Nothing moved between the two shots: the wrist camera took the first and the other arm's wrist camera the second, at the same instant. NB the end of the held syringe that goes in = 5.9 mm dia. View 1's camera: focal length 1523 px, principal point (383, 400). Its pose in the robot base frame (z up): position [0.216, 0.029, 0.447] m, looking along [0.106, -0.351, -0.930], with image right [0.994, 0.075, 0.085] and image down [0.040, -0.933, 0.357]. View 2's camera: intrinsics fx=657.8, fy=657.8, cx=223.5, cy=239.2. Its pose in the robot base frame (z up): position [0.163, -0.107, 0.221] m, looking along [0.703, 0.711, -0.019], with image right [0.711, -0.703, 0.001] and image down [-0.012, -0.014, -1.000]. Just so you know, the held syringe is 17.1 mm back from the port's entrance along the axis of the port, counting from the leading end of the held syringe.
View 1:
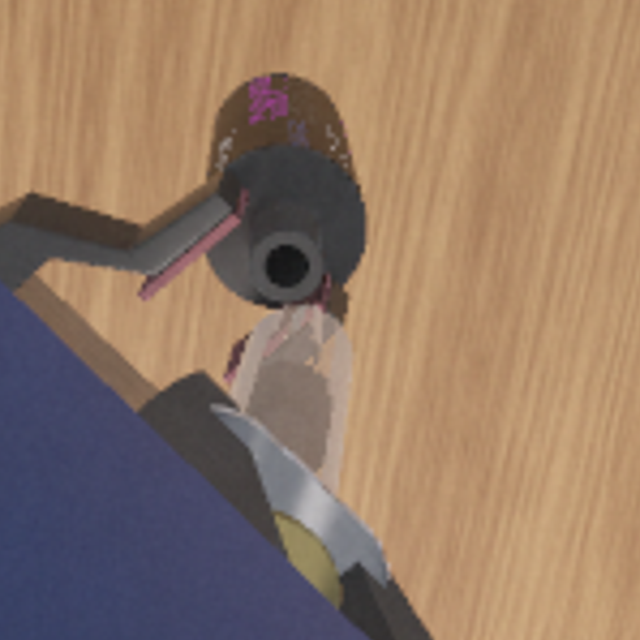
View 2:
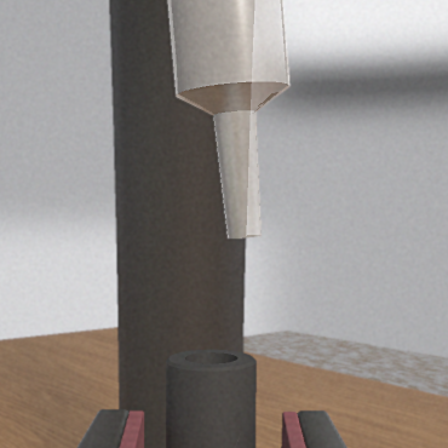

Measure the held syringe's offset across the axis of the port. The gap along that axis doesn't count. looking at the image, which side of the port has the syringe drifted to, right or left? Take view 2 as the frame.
right
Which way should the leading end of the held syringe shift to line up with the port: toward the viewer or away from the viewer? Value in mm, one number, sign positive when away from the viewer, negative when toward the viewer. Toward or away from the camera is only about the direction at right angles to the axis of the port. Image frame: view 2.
-0.1
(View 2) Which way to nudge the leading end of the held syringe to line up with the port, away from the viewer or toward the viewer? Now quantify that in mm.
0.1 mm toward
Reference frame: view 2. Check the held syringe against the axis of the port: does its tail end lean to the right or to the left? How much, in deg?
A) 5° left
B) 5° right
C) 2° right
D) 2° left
A
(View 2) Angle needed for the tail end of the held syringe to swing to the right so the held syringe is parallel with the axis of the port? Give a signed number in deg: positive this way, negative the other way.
5
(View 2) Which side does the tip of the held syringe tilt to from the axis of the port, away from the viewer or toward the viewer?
Away
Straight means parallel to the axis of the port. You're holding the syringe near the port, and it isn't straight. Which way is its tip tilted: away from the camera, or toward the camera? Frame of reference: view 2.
away
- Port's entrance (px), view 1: (286, 266)
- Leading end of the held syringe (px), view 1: (308, 318)
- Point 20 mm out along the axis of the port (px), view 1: (288, 303)
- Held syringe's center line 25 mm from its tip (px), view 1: (296, 369)
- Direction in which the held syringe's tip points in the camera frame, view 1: [0.02, -0.34, 0.94]
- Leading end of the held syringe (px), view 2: (244, 236)
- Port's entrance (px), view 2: (211, 357)
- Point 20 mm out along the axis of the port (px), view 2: (211, 215)
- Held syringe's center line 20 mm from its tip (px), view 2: (232, 92)
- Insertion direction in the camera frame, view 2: [0.00, 1.00, 0.03]
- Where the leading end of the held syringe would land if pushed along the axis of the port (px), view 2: (243, 358)
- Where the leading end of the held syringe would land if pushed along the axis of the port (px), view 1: (305, 285)
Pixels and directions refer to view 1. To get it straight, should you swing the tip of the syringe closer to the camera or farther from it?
closer
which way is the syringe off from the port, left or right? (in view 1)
right
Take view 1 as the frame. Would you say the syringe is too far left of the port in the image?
No
